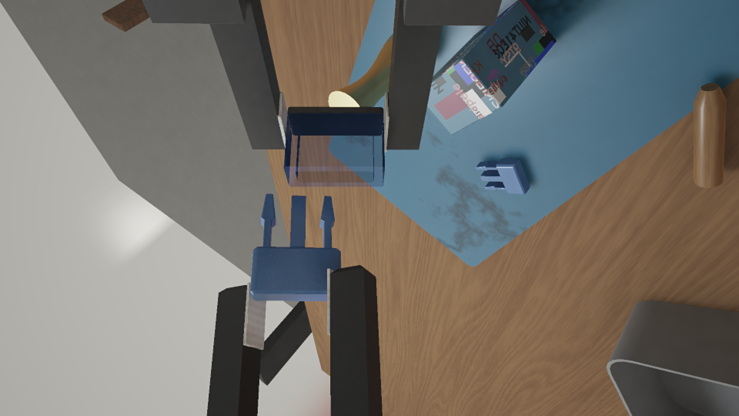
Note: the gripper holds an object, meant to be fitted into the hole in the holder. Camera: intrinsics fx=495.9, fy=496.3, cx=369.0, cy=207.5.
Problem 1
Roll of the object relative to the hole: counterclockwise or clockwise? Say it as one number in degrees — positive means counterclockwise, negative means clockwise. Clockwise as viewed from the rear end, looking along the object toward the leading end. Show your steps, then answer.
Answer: Across its leading end, its midline runs from x=266, y=198 to x=330, y=200
Matched to the hole, that would run from x=266, y=200 to x=330, y=198
So it's rolled about 8° clockwise
So: -8
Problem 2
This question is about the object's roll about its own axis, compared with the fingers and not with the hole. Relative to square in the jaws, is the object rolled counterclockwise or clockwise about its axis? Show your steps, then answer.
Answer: Across its leading end, its midline runs from x=266, y=198 to x=330, y=200
Square in the fingers, that would run from x=271, y=205 to x=327, y=192
So it's rolled about 31° clockwise
So: clockwise
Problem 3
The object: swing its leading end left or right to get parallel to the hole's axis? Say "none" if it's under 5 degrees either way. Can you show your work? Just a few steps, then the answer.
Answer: Leading end at x=298, y=199
30 mm back along its center line: x=296, y=279
If it were straight, that would be at x=294, y=280
The difference has a component of 2.4 px right
At about 3.0 px/mm, that's 2.4 / 3.0 = 0.8 mm
Its rear end leans asin(0.8 / 30) = 2° that way, so its leading end points left
So: none
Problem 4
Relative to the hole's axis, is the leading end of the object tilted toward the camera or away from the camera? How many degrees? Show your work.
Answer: If it were straight, the object would be seen about 65° from end-on
It's seen about 63° from end-on
Its rear end leans 65 - 63 = 2° toward the camera, so its leading end points away from the camera
So: away, 2 degrees
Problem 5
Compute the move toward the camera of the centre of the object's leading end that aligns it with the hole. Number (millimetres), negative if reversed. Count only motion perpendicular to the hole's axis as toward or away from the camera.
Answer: +13.1
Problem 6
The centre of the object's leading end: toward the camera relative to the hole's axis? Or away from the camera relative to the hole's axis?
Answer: away
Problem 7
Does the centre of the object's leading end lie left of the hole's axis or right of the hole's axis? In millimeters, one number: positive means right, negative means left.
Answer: -12.5
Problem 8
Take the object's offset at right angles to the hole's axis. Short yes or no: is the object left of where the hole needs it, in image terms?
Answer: Yes
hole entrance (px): x=335, y=177
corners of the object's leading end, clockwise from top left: x=265, y=193, x=331, y=196, x=329, y=205, x=266, y=202
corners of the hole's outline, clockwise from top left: x=295, y=171, x=374, y=171, x=373, y=182, x=297, y=182
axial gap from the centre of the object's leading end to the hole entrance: 3.0 mm
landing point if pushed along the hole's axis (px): x=299, y=192
